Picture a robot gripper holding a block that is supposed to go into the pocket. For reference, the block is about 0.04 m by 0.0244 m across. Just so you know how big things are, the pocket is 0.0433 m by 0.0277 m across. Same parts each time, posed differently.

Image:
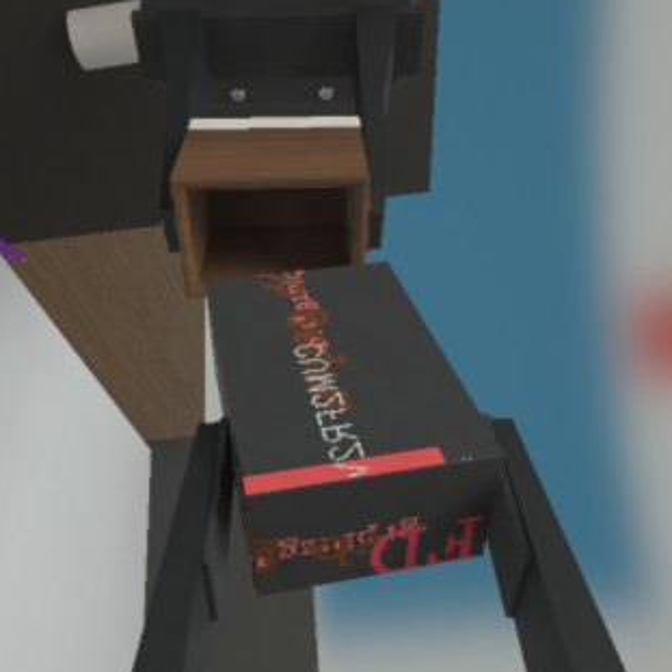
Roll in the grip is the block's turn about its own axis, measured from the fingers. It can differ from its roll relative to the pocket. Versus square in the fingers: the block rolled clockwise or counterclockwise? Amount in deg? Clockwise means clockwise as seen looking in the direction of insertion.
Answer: 0.0°
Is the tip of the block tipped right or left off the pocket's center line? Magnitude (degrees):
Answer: 11.5° left
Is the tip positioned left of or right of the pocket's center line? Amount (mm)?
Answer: 7 mm right
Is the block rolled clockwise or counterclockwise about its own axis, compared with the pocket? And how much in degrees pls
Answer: 0.0°
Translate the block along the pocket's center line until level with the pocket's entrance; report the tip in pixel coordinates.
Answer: (299, 241)

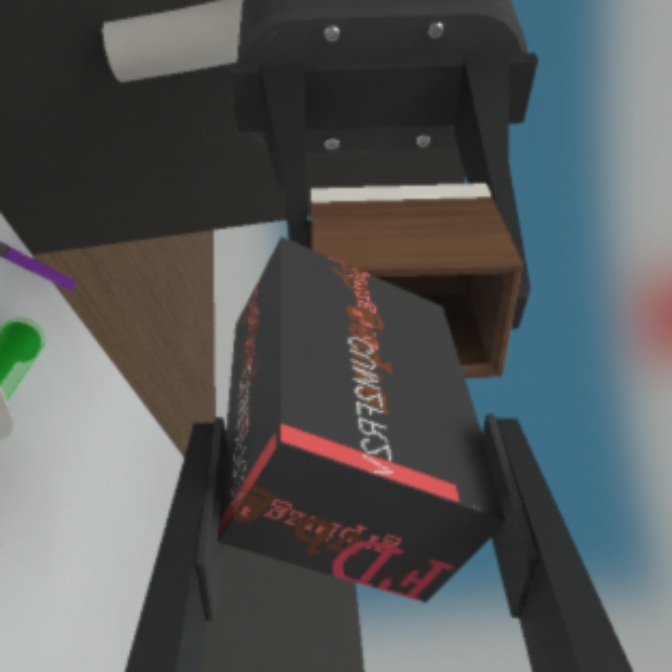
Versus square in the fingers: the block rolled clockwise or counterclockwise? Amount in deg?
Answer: 27.4° clockwise
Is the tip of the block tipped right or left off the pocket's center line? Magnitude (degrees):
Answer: 1.3° left
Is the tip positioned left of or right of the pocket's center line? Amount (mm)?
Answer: 17 mm left
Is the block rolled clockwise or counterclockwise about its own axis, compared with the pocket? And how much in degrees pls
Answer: 28.1° clockwise
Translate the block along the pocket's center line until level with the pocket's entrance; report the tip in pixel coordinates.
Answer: (335, 280)

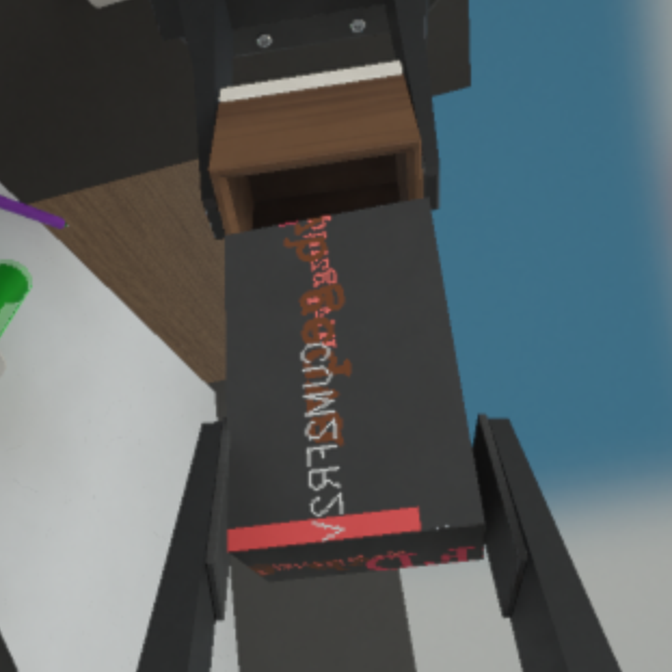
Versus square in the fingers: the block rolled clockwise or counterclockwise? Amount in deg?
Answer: 11.4° counterclockwise
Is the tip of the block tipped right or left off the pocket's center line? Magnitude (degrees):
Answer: 1.0° left
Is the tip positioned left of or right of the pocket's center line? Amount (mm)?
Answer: 2 mm right
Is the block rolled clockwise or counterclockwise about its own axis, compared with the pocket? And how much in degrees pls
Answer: 4.5° counterclockwise
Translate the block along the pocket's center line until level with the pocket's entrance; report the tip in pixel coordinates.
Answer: (329, 172)

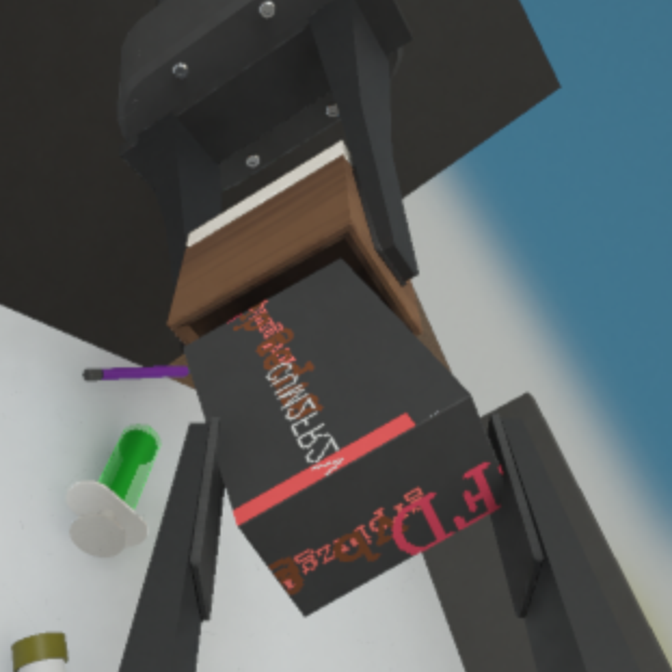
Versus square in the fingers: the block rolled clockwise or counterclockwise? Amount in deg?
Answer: 24.3° counterclockwise
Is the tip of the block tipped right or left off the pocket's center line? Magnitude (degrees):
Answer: 15.1° left
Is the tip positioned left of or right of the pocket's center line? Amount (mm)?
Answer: 2 mm left
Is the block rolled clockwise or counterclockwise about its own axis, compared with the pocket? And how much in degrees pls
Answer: 8.2° clockwise
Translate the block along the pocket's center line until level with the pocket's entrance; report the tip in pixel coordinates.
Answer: (285, 327)

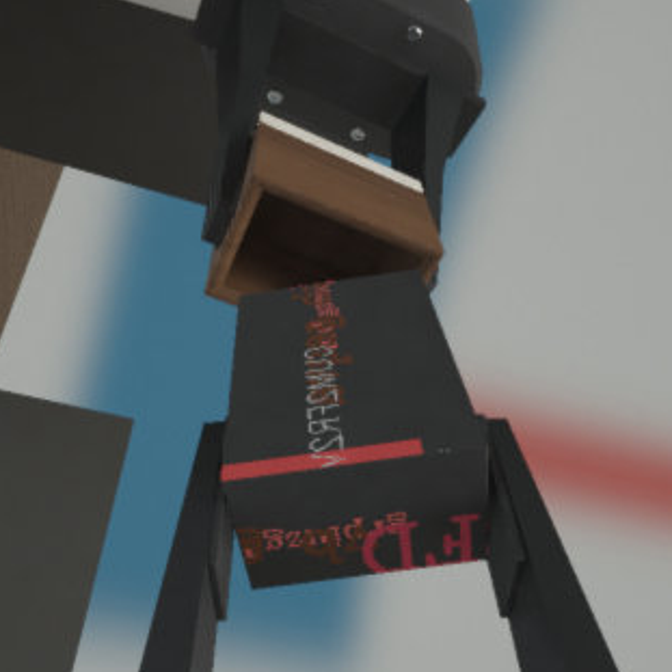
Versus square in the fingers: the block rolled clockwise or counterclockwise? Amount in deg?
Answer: 7.6° counterclockwise
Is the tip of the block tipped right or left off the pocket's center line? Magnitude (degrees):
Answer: 1.5° left
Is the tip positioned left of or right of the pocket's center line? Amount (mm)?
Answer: 2 mm right
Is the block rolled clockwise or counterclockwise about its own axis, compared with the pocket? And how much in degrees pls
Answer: 32.4° counterclockwise
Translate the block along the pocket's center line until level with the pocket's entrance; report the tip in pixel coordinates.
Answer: (331, 286)

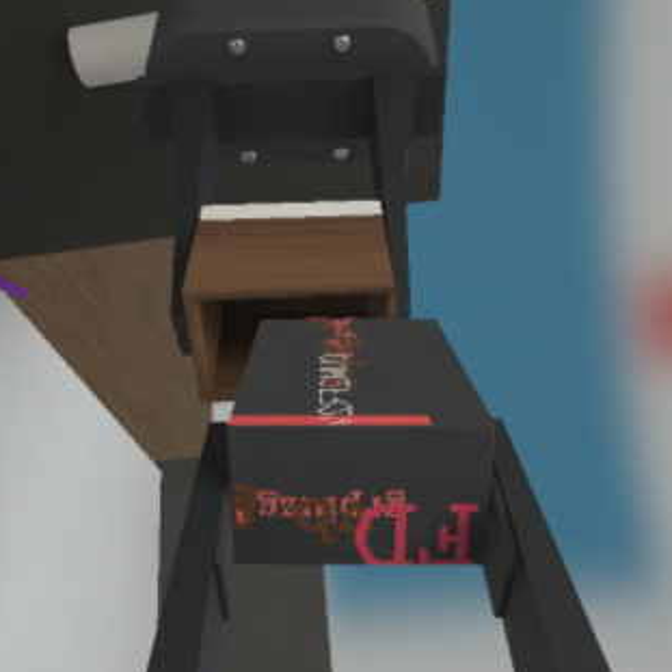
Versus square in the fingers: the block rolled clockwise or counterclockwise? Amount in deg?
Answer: 0.2° clockwise
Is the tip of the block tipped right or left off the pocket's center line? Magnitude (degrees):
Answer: 0.9° right
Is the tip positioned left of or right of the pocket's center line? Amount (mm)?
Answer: 14 mm right
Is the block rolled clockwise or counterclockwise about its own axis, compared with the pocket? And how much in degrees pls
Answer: 0.9° clockwise
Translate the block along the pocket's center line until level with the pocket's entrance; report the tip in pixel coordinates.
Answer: (345, 340)
